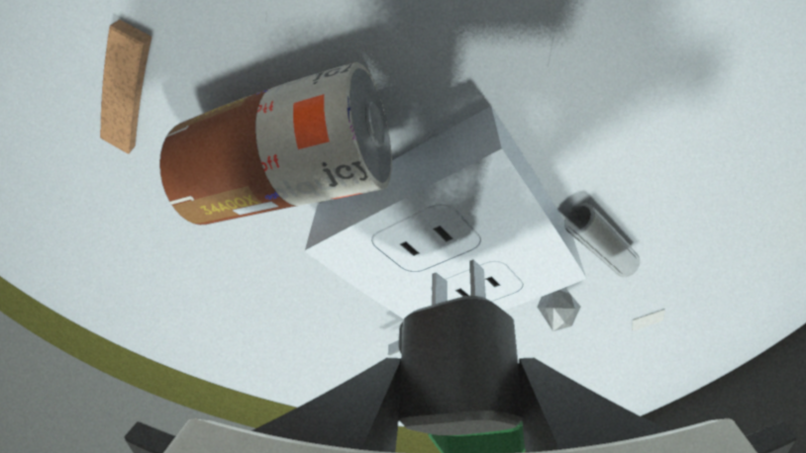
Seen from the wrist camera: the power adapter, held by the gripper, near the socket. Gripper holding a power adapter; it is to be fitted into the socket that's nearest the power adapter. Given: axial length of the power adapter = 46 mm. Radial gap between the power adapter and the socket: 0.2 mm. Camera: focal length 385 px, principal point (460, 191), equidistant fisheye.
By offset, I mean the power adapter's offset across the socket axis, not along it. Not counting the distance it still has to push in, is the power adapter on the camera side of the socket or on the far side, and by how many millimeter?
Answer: On the far side, 1.2 mm.
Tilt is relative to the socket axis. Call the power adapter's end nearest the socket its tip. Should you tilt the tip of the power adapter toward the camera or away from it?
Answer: away
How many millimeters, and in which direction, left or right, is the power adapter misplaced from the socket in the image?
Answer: 9.3 mm, right
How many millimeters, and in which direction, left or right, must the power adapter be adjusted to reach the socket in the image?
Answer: 9.3 mm, left
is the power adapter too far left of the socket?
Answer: no
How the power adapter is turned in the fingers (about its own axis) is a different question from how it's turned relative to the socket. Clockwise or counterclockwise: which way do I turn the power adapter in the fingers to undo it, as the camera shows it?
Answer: clockwise
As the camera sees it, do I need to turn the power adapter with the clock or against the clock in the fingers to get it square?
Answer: with
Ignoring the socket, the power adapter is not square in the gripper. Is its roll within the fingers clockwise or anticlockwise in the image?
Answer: Anticlockwise
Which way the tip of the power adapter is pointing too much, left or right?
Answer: It points too much to the right.
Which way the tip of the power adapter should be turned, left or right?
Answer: It should be turned to the left.
